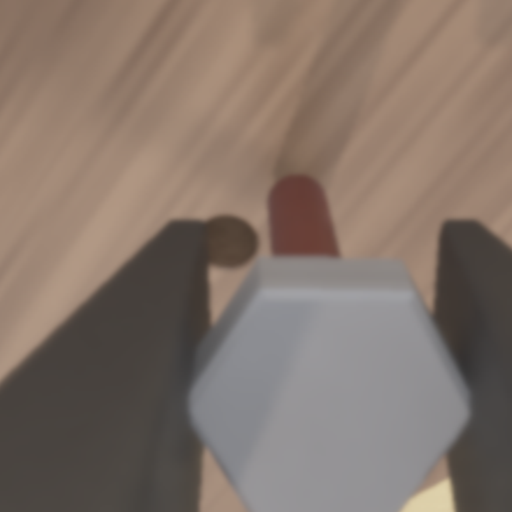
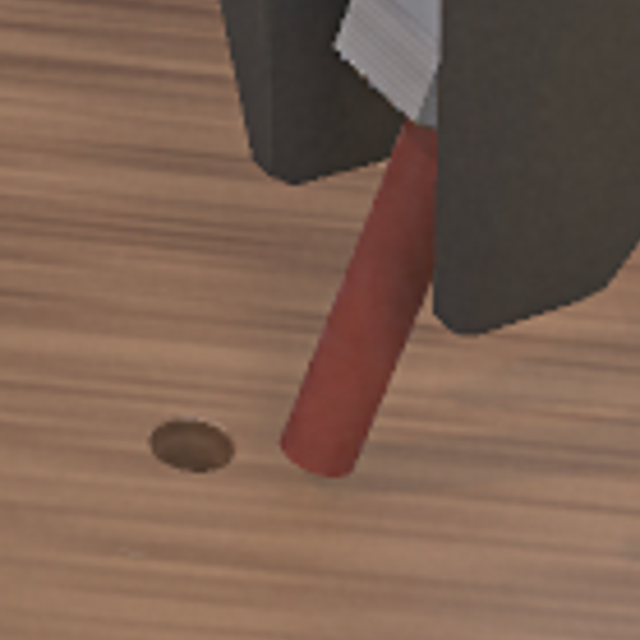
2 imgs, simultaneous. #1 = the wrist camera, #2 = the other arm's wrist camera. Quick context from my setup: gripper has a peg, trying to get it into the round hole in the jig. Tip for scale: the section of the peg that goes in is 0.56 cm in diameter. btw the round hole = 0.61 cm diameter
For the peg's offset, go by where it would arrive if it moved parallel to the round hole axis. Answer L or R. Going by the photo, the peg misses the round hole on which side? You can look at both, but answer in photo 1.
R
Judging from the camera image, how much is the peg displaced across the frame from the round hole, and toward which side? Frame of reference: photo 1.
6.5 mm toward the right
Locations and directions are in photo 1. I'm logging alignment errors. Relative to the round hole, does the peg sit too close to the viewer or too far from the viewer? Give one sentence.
It sits too close to the viewer.
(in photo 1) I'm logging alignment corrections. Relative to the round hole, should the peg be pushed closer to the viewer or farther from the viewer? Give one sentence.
It should be pushed farther from the viewer.
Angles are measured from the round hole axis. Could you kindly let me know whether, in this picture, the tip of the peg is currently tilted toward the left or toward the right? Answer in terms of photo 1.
The tip is tilted toward the left.
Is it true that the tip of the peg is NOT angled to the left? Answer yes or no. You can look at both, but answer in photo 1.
no
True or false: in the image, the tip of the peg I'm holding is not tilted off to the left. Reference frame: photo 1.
False
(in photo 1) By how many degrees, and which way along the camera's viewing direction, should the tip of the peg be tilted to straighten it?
10.6° toward the camera
